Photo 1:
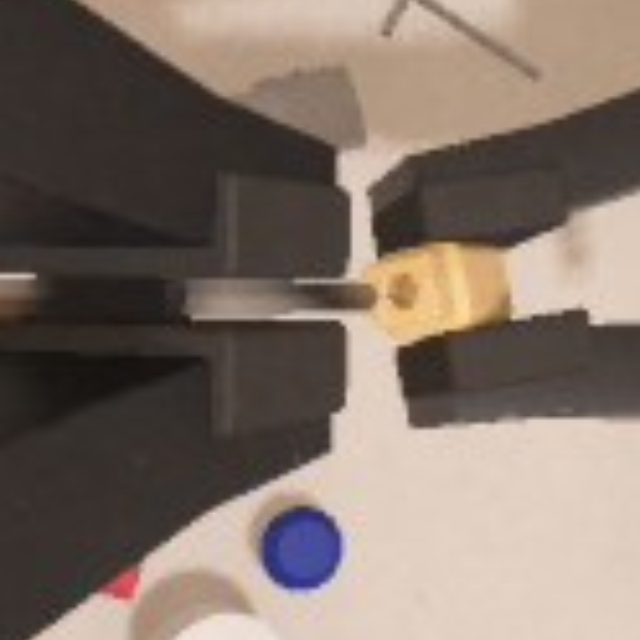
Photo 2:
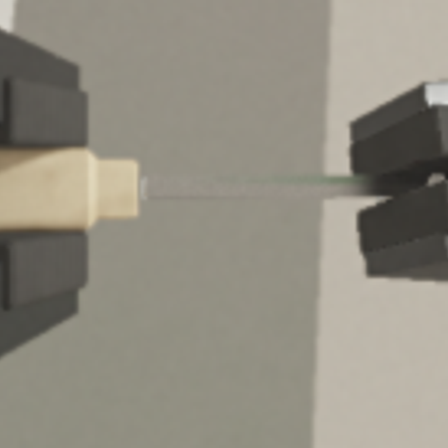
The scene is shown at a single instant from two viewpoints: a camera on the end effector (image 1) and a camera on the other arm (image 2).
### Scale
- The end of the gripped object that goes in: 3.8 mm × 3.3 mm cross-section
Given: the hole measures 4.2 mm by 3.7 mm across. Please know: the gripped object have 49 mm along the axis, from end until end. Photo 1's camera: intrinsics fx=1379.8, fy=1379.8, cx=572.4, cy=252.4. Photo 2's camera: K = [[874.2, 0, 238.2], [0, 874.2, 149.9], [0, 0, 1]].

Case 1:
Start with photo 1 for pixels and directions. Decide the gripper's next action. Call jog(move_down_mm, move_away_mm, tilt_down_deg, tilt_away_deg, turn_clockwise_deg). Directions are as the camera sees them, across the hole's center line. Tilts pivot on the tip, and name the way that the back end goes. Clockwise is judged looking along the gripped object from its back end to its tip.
jog(-0.6, -3.2, 1, 3, -10)
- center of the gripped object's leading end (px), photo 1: (364, 297)
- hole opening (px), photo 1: (399, 291)
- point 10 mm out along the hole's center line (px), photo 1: (363, 291)
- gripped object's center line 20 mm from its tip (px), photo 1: (291, 296)
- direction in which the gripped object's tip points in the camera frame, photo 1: [0.22, 0.03, 0.97]
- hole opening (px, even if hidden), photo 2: (130, 188)
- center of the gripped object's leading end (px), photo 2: (142, 187)
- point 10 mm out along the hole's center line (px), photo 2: (199, 188)
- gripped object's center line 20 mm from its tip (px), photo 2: (274, 187)
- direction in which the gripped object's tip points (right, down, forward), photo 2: [-0.95, -0.01, -0.31]
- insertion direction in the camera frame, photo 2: [-0.93, -0.01, -0.37]
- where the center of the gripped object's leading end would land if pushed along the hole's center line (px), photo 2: (124, 187)
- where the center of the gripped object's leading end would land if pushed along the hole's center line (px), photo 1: (374, 297)
